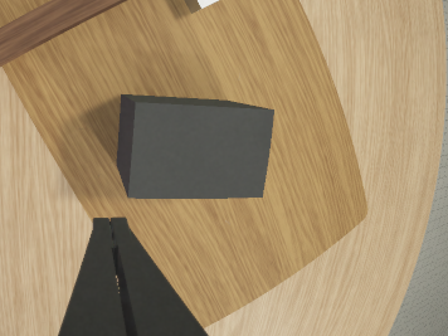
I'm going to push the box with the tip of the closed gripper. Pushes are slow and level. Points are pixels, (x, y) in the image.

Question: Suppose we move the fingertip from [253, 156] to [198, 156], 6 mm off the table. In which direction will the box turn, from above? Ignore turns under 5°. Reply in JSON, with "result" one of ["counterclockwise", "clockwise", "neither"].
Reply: {"result": "clockwise"}
